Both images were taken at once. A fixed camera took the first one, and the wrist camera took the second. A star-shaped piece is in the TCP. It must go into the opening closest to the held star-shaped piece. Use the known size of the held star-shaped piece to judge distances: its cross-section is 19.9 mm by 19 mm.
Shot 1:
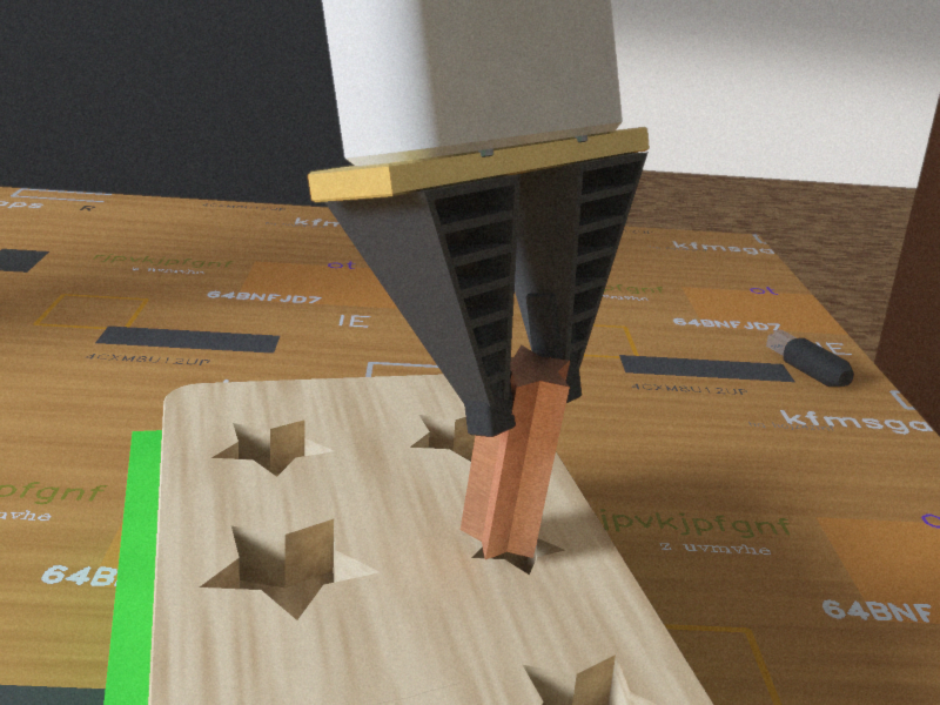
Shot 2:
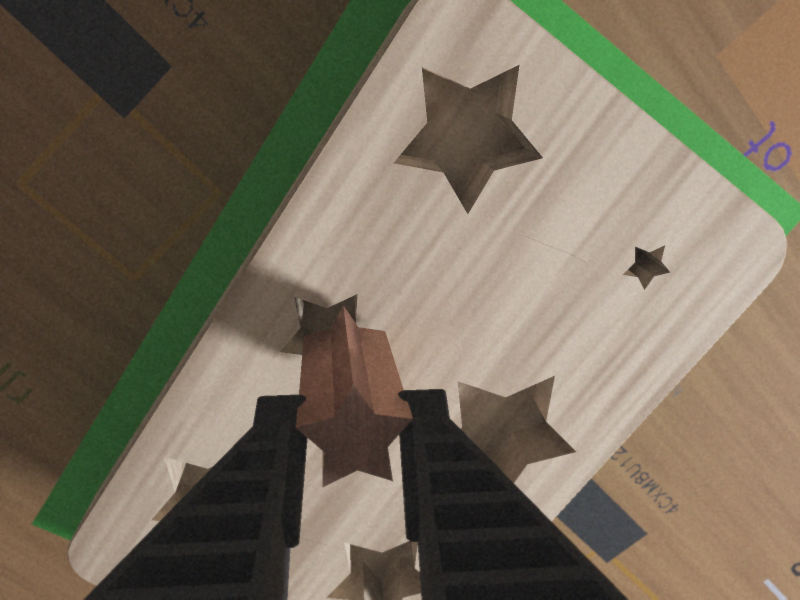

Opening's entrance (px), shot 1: x=514, y=545
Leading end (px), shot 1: x=501, y=536
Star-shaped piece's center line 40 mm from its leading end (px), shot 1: x=526, y=403
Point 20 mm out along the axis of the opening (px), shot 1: x=521, y=476
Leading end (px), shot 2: x=345, y=345
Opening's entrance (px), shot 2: x=328, y=334
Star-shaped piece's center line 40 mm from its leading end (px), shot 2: x=353, y=415
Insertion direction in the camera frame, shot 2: [-0.08, -0.37, 0.93]
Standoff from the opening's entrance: 3.7 mm
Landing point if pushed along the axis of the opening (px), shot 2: x=345, y=339
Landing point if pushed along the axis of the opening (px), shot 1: x=499, y=548

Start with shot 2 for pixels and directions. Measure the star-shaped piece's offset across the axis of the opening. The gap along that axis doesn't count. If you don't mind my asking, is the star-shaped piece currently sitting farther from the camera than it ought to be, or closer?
farther

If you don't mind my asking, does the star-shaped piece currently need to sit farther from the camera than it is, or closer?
closer

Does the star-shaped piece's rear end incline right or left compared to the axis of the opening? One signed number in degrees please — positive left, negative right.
-2

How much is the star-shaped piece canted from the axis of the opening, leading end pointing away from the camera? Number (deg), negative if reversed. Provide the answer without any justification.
+7

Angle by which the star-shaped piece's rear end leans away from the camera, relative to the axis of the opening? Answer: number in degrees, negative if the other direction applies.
-7

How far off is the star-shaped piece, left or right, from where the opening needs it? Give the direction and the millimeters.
4.2 mm right

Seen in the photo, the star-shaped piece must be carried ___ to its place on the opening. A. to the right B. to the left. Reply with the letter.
B

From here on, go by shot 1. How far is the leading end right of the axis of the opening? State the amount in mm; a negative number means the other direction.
-3.7

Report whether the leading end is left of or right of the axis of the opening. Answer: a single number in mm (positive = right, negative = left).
-3.7
